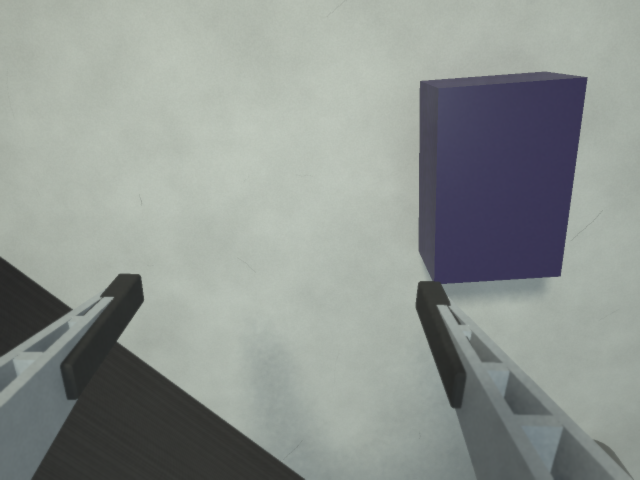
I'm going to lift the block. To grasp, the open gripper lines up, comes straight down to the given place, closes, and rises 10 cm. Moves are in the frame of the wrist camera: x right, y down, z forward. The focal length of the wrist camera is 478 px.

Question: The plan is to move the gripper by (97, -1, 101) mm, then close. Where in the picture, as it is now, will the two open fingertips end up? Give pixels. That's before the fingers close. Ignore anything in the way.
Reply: (410, 266) and (567, 269)

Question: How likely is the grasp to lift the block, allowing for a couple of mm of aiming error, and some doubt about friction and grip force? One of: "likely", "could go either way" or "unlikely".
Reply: unlikely

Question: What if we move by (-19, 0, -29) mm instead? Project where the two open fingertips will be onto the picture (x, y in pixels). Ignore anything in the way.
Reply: (14, 300) and (357, 308)

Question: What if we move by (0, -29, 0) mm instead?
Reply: (143, 190) and (416, 197)

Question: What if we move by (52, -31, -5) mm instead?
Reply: (320, 178) and (603, 185)

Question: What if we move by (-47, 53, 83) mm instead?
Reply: (107, 383) and (279, 387)

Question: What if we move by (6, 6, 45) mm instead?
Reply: (202, 292) and (408, 297)

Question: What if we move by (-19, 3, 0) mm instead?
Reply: (78, 298) and (351, 305)

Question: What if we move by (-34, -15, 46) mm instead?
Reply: (98, 238) and (304, 243)
